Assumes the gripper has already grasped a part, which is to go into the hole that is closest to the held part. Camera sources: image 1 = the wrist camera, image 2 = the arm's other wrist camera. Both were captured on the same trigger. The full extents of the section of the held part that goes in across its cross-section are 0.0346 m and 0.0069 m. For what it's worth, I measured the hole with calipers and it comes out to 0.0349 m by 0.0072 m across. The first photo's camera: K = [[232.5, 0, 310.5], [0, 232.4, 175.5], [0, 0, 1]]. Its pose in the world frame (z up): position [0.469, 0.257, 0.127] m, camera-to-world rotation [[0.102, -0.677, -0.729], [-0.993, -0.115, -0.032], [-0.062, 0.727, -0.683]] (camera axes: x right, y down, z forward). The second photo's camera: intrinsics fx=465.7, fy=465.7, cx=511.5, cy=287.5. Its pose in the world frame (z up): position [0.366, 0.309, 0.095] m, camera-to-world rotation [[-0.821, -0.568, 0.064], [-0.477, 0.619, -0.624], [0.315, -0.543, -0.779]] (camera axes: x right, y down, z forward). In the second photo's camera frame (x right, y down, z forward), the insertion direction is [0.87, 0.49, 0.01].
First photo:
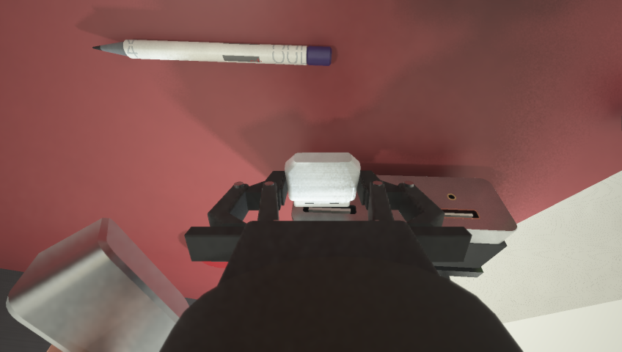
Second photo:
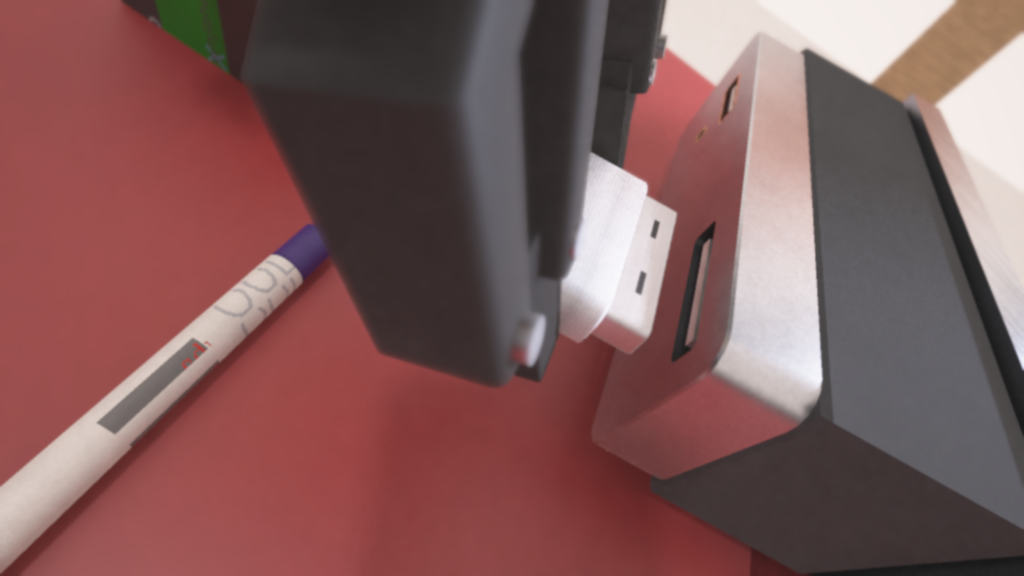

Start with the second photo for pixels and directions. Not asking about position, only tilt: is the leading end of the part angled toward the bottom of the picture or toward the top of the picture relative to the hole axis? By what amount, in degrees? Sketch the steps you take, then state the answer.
Leading end at x=655, y=276
10 mm back along its center line: x=606, y=249
If it were straight, that would be at x=606, y=249
The difference has a component of 0.0 px toward the top of the picture
At about 5.67 px/mm, that's 0.0 / 5.67 = 0.0 mm
Its rear end leans asin(0.0 / 10) = 0° that way
Answer: 0°
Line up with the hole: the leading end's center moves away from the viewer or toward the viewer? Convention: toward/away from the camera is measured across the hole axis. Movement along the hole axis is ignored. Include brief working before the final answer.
The second photo: leading end at x=655, y=276, hole at x=695, y=285
The first photo: leading end at x=321, y=202, hole at x=329, y=208
Let g be the gap along the axis, d the offset away from the second photo's camera, and s the offset downward in the second photo
s ≈ 2.1 mm
In the second photo it looks 6.5 mm out along the axis: 0.94 g + 0.33 d = 6.5
In the first photo it looks -5.2 mm across the axis (right is positive): 0.73 d - 0.68 s = -5.2
Solving: g = 8.7 mm, d = -5.2 mm
Answer: away
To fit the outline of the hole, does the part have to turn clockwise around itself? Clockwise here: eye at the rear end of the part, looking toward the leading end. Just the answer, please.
yes
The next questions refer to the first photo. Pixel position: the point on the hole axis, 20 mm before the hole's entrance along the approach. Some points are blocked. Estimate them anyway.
x=330, y=189
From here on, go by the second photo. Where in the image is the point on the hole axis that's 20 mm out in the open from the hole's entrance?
x=603, y=233
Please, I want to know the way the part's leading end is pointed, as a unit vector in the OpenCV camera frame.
[0.87, 0.49, 0.01]
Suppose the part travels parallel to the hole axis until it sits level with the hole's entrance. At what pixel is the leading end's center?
x=697, y=299
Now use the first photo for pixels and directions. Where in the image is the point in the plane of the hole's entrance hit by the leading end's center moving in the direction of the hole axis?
x=321, y=210
